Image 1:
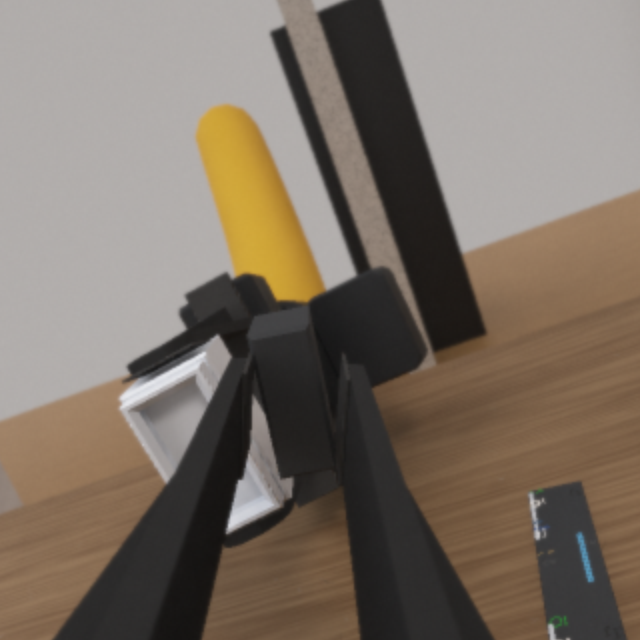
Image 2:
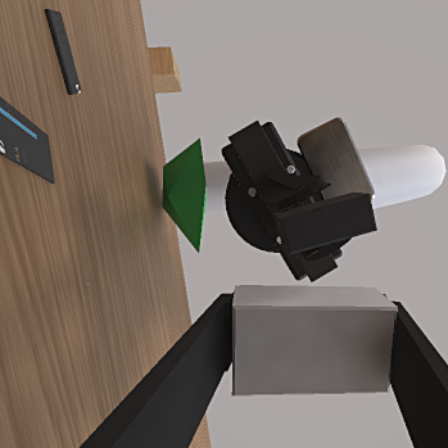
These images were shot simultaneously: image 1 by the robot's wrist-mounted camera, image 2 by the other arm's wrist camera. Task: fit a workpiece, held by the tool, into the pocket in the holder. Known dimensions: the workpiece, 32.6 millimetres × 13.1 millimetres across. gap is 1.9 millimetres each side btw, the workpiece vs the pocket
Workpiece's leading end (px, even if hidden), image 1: [295, 374]
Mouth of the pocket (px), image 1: [201, 458]
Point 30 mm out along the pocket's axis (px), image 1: [178, 508]
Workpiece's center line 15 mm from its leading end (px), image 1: [294, 392]
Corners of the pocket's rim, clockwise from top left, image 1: [136, 413], [194, 383], [265, 502], [209, 530]
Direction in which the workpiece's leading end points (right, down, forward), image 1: [0.00, -0.25, 0.97]
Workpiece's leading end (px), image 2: [330, 224]
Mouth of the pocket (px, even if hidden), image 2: [302, 318]
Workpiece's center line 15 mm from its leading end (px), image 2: [321, 220]
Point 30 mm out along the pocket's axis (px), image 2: [293, 296]
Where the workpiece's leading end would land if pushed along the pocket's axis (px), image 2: [332, 225]
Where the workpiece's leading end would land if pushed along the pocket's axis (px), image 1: [296, 370]

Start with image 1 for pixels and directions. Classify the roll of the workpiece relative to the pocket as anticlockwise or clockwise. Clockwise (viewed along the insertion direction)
Clockwise

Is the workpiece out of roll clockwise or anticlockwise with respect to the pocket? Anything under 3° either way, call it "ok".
Clockwise

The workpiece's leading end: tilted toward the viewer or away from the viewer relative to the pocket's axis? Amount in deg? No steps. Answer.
Toward, 1°

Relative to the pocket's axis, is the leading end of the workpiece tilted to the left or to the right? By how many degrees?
Left, 1°

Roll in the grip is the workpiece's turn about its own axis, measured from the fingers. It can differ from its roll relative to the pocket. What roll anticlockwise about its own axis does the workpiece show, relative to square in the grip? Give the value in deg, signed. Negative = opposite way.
15

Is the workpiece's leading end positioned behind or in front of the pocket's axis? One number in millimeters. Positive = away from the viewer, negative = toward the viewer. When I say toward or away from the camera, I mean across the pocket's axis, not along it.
-29.8

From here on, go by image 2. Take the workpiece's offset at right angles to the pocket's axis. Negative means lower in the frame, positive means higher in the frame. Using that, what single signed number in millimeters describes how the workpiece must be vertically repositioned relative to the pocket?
-32.0 mm

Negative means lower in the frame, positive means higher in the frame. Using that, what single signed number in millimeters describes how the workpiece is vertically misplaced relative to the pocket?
+32.0 mm
